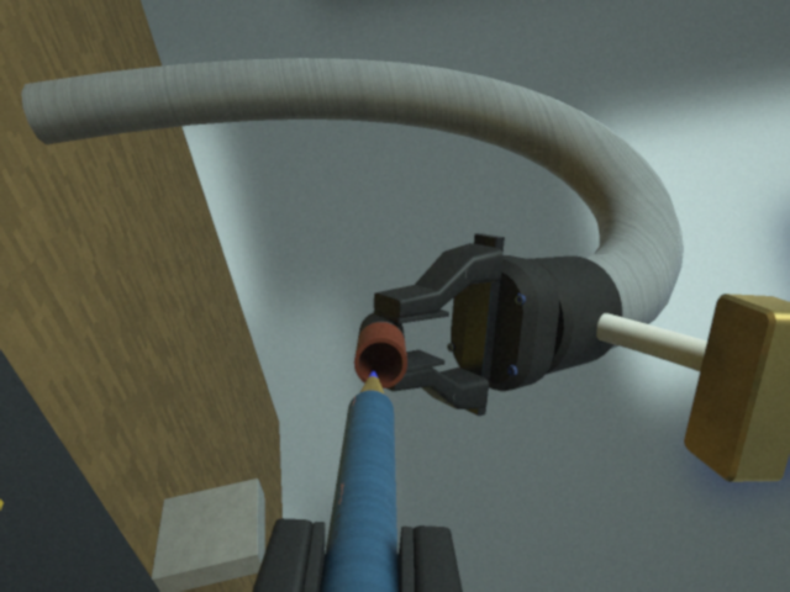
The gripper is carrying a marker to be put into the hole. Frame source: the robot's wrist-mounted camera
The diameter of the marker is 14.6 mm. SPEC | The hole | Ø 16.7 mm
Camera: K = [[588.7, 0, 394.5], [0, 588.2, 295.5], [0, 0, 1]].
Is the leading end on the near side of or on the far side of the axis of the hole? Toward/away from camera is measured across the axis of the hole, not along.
Far side
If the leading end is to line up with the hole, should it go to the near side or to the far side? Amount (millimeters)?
Near side, 3.6 mm
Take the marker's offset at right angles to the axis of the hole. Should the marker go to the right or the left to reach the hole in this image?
The right
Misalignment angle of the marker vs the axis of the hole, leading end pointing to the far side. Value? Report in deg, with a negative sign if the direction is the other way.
-0.8
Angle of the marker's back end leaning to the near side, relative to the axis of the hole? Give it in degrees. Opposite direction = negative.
-0.8
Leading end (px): (373, 373)
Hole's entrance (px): (380, 363)
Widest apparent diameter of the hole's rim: 45 px
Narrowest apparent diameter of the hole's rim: 42 px
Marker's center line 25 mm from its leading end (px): (371, 400)
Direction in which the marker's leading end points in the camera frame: [-0.01, -0.23, 0.97]
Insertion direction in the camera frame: [-0.01, -0.21, 0.98]
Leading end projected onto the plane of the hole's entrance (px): (373, 372)
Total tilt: 0.8°
